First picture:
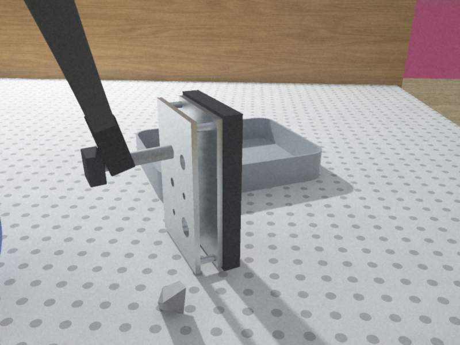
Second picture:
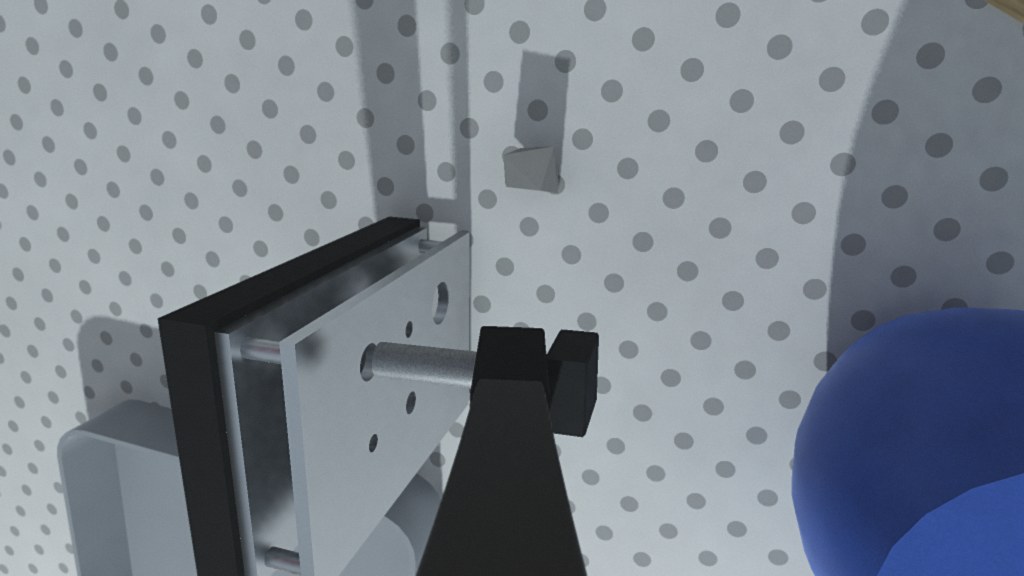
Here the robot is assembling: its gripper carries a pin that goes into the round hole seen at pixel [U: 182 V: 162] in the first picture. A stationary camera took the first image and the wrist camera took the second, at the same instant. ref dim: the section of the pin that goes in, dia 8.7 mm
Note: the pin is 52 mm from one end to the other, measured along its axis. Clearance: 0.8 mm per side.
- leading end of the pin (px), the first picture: [171, 151]
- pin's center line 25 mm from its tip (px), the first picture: [131, 159]
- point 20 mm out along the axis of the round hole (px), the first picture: [152, 167]
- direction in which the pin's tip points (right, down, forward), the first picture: [0.89, -0.20, 0.42]
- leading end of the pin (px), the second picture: [380, 359]
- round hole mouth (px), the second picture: [369, 362]
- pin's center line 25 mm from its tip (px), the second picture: [478, 370]
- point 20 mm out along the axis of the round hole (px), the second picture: [439, 373]
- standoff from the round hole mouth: 9.3 mm
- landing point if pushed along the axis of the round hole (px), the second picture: [345, 354]
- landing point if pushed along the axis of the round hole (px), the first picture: [185, 149]
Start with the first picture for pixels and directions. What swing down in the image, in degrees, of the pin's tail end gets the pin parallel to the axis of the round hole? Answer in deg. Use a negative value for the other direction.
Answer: -2
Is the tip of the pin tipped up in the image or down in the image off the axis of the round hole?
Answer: up
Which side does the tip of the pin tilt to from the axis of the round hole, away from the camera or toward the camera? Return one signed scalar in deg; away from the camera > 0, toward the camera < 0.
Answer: 1
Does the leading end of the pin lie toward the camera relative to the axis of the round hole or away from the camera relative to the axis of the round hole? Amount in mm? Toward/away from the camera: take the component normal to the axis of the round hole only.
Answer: 11.0 mm toward
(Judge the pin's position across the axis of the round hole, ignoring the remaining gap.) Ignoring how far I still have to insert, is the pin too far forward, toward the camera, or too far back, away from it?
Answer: It's too far forward.
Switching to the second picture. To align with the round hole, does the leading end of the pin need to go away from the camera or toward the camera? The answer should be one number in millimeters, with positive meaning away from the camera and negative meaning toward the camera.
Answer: 13.5
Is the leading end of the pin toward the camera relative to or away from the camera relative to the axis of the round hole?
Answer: toward
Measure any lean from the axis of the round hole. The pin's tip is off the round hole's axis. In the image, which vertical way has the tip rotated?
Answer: Down
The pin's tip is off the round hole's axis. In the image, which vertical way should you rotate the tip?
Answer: Up
